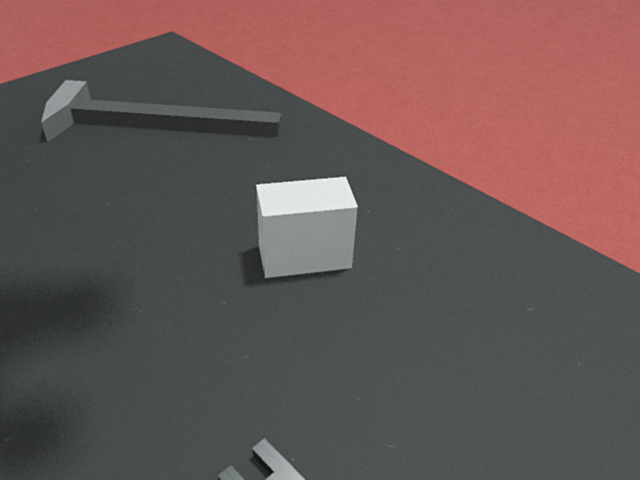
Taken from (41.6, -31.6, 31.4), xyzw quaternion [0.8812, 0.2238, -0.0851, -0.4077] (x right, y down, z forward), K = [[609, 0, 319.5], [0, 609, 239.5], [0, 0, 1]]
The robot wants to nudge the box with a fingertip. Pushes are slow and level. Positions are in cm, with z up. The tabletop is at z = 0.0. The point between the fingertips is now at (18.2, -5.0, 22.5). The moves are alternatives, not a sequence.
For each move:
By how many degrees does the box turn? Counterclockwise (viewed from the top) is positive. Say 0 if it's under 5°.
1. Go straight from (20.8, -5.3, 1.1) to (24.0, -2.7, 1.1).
0
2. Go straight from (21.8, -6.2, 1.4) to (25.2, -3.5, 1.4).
15
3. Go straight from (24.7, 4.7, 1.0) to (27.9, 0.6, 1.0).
-30
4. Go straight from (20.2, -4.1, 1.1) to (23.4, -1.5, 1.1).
-9
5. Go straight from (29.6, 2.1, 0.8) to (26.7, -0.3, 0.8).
0
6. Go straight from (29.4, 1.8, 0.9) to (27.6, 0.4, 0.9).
0
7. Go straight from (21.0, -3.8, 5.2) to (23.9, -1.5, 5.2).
-6
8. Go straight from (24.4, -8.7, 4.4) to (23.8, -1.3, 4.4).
-45
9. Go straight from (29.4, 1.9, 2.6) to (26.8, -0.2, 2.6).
0
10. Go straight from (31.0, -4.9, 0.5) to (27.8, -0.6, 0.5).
17
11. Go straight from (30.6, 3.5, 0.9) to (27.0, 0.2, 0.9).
0
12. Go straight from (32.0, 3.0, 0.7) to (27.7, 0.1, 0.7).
0
